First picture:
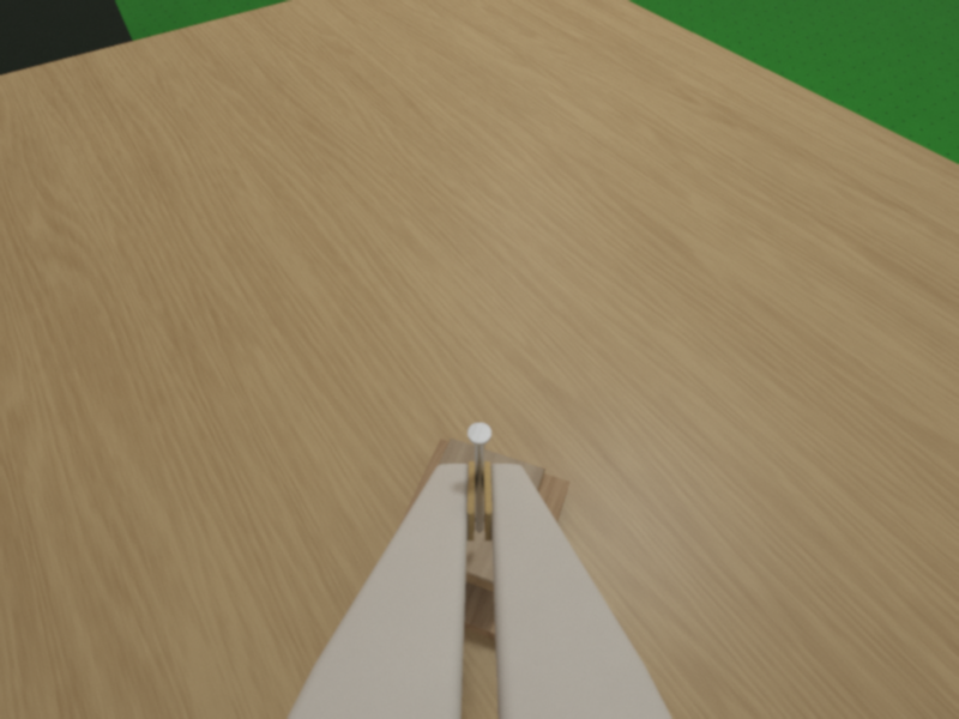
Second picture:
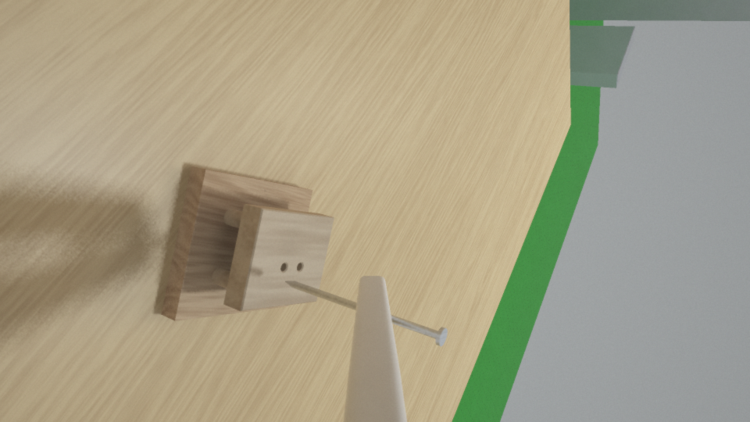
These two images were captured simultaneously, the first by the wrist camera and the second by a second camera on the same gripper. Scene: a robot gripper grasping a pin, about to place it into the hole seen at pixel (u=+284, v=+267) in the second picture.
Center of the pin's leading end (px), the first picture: (479, 533)
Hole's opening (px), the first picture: (479, 519)
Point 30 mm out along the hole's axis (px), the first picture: (479, 466)
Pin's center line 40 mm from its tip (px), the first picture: (479, 457)
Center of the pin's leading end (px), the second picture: (285, 281)
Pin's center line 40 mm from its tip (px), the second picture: (407, 324)
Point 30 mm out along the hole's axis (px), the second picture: (366, 295)
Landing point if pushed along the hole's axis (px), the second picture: (269, 275)
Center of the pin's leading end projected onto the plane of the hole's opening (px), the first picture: (479, 542)
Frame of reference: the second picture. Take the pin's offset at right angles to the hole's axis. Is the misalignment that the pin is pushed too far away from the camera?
No
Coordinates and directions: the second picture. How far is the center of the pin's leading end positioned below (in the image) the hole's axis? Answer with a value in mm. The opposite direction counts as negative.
3.7
